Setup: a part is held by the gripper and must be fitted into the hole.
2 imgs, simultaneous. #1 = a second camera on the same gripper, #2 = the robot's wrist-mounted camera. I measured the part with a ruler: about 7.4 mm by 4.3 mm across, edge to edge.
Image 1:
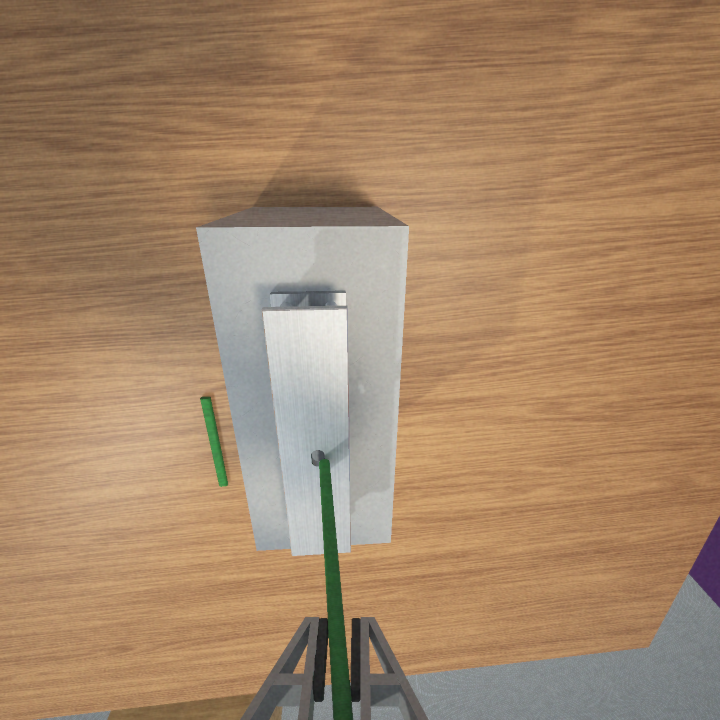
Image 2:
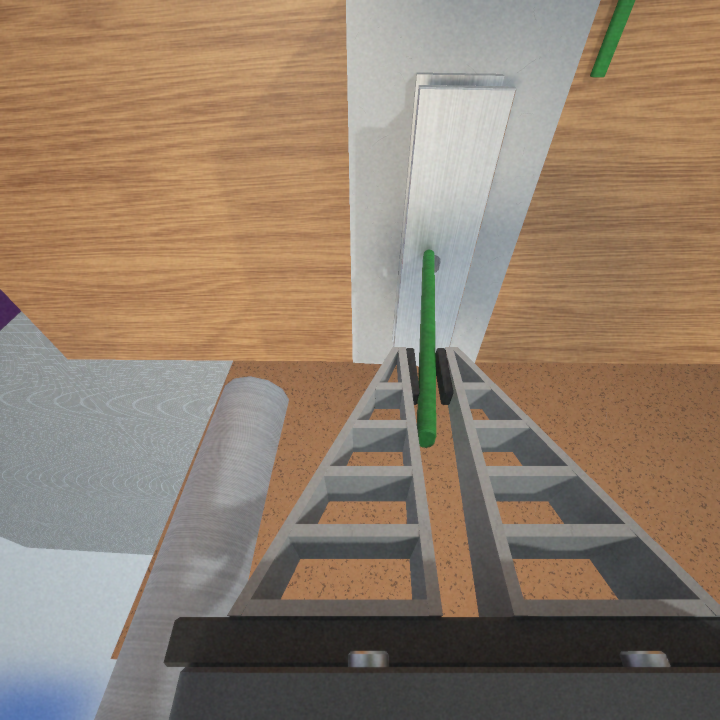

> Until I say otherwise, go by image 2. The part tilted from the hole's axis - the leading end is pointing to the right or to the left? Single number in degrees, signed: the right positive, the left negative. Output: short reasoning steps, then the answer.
Leading end at (428, 257)
50 mm back along its center line: (427, 341)
If it were straight, that would be at (438, 348)
The difference has a component of 9.8 px to the left
At about 3.41 px/mm, that's 9.8 / 3.41 = 2.9 mm
Its tail end leans asin(2.9 / 50) = 3° that way, so its leading end points to the right
=> +3
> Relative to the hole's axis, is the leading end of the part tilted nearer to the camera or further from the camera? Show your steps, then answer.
If it were straight, the part would be seen about 32° from end-on
It's seen about 29° from end-on
Its tail end leans 32 - 29 = 3° nearer to the camera, so its leading end points further from the camera
=> Further
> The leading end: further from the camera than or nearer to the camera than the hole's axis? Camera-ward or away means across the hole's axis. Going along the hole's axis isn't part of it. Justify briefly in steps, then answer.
Image 2: leading end at (428, 257), hole at (433, 264)
Image 1: leading end at (324, 465), hole at (318, 458)
Let g be the gap along the axis, d the offset away from image 2's camera, and s the offset to the right in image 2
s ≈ -1.5 mm
In image 2 it looks -2.9 mm out along the axis: 0.55 g + 0.84 d + 0.01 s = -2.9
In image 1 it looks 2.5 mm out along the axis: 0.66 g - 0.71 d + 0.24 s = 2.5
Solving: g = 0.4 mm, d = -3.7 mm
=> Nearer
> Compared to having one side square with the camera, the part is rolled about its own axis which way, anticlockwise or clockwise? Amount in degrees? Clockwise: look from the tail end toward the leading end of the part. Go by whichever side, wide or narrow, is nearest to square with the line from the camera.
Clockwise, 7°
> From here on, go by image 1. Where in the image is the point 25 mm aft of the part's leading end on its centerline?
(328, 518)
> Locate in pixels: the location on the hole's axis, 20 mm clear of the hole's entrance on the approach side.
(316, 498)
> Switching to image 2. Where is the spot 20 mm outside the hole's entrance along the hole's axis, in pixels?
(436, 295)
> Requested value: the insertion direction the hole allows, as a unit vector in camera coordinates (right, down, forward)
[0.07, -0.73, 0.68]
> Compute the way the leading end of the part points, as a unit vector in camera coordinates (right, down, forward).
[0.14, -0.70, 0.70]
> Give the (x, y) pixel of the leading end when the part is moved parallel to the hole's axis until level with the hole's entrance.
(428, 257)
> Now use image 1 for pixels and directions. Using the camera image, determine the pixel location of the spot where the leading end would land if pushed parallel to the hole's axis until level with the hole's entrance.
(324, 464)
